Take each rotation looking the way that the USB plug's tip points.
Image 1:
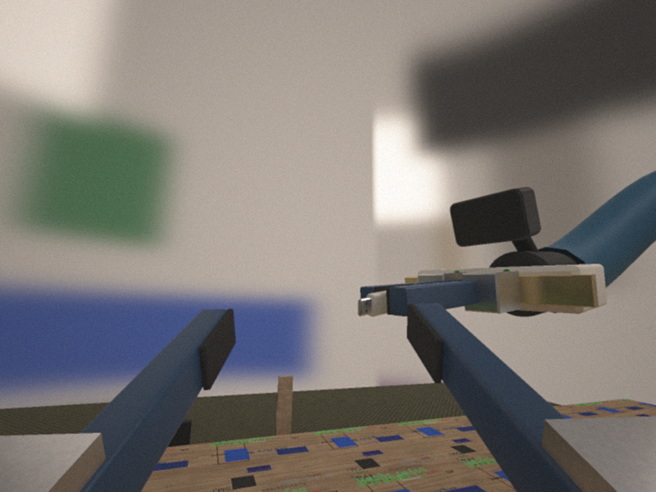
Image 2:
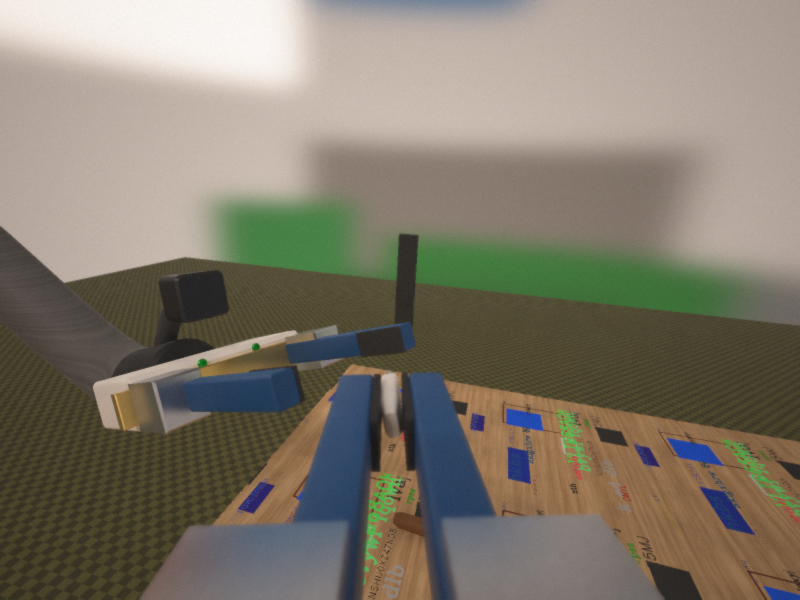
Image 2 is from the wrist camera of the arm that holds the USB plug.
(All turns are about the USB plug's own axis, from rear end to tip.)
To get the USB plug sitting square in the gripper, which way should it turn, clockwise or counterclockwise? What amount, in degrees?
Clockwise, 8°
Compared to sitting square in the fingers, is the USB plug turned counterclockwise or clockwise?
Counterclockwise
